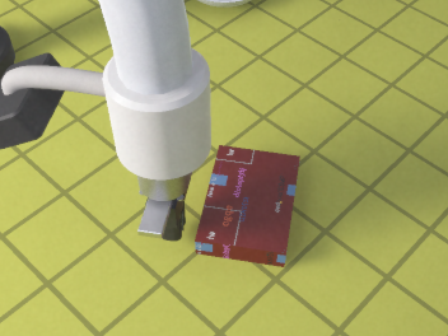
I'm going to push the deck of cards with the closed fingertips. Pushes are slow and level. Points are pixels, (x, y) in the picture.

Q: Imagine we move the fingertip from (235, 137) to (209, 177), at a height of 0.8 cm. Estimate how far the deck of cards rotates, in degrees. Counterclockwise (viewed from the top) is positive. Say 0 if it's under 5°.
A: 27
